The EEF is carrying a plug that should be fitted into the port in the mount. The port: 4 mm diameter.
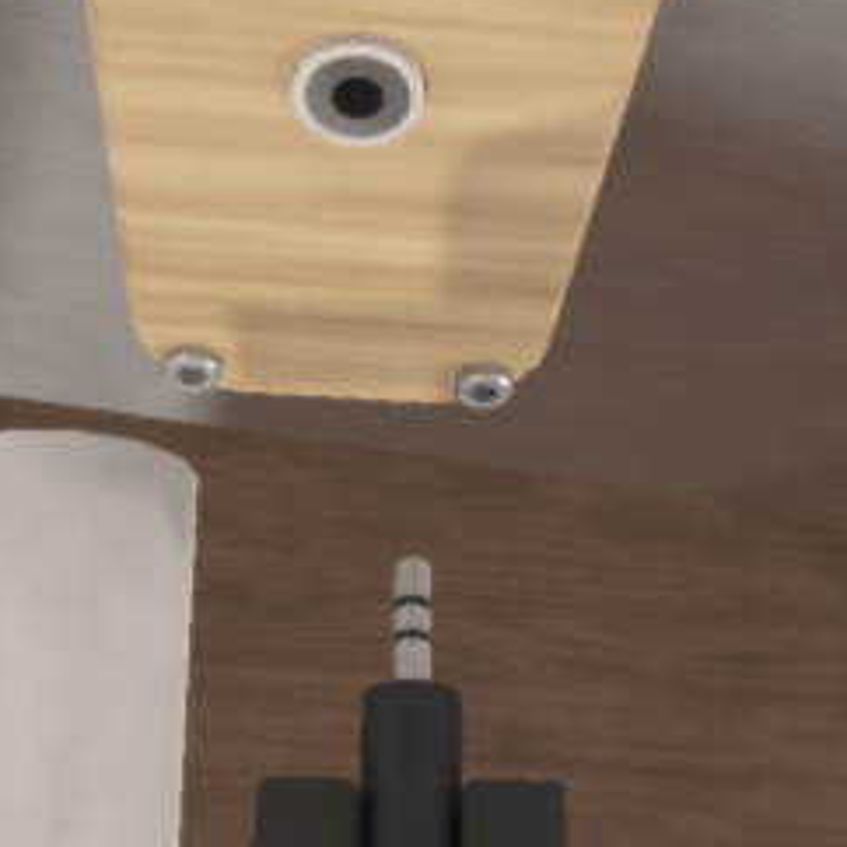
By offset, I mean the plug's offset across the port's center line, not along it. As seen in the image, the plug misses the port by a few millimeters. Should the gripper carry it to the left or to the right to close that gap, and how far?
To the left, 5.2 mm

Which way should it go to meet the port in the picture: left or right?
Left

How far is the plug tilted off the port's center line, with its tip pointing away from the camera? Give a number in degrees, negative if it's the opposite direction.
+1.2

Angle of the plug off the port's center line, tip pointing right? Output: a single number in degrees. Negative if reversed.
+0.1

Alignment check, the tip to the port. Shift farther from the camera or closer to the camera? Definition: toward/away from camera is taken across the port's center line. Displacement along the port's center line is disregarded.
Closer

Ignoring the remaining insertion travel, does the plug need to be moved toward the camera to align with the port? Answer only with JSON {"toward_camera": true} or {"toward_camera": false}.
{"toward_camera": true}

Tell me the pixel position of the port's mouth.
(357, 97)

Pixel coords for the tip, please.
(412, 564)

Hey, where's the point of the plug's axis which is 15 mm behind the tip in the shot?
(411, 708)

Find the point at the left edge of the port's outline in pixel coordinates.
(330, 97)

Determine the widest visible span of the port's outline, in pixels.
55

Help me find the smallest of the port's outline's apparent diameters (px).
43

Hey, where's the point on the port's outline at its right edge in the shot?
(385, 98)

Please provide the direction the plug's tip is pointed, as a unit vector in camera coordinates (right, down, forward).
[0.02, -0.91, 0.40]

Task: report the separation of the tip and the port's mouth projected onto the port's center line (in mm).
16.5

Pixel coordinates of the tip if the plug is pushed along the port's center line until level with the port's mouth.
(414, 418)

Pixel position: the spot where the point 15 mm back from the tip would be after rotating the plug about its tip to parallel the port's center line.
(411, 709)

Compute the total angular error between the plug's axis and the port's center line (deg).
1.2
